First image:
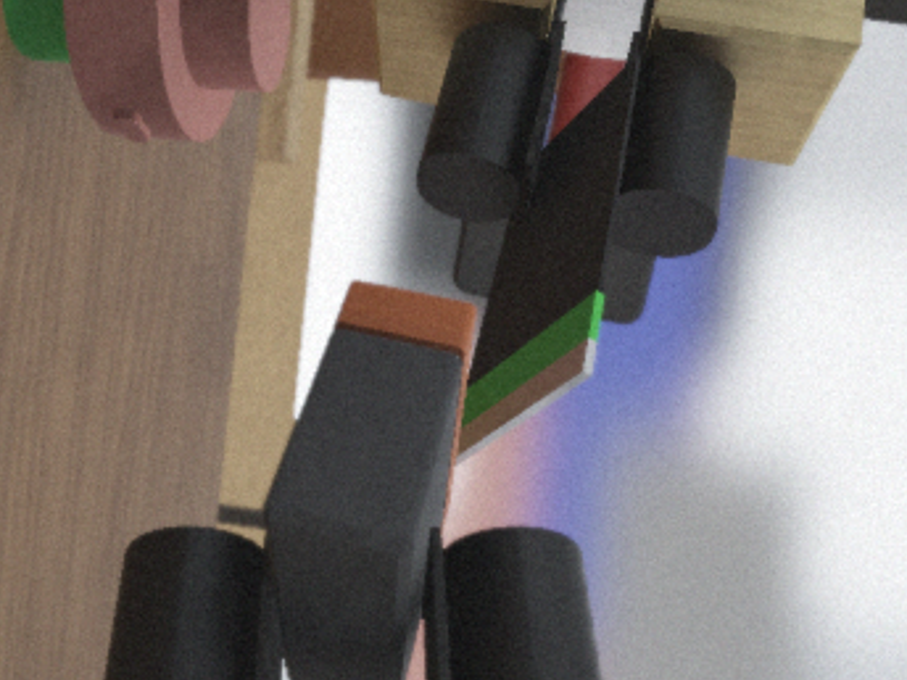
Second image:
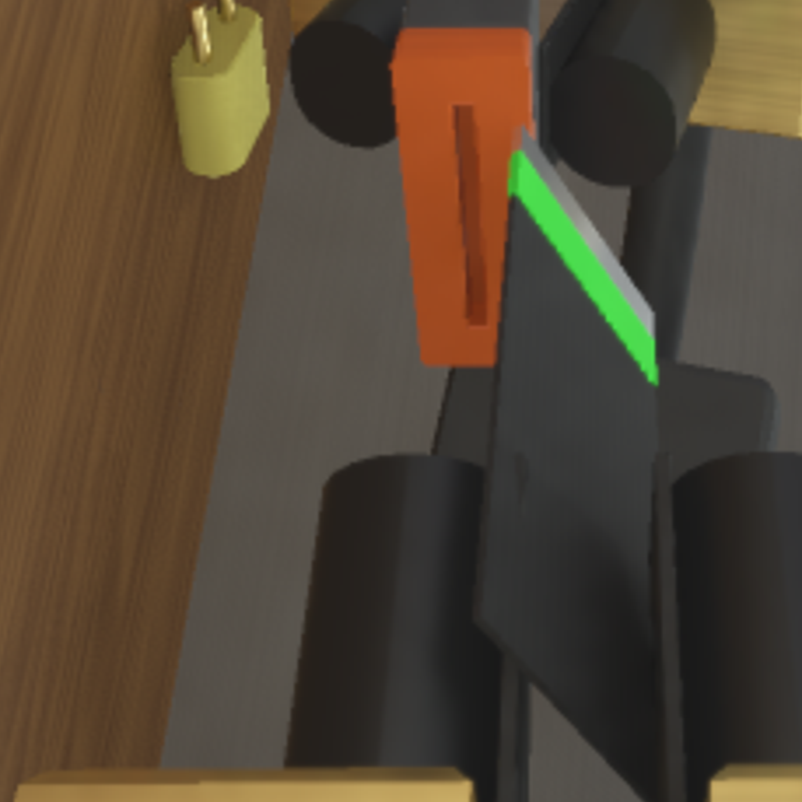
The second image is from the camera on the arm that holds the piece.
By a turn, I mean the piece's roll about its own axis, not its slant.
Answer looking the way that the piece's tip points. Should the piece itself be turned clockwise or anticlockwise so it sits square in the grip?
clockwise

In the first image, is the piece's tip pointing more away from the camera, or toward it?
toward

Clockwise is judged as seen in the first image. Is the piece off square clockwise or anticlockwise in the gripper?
clockwise

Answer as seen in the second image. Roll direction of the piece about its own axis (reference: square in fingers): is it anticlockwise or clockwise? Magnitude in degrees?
anticlockwise, 29 degrees

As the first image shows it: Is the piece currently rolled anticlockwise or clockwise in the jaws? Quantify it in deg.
clockwise, 29 degrees
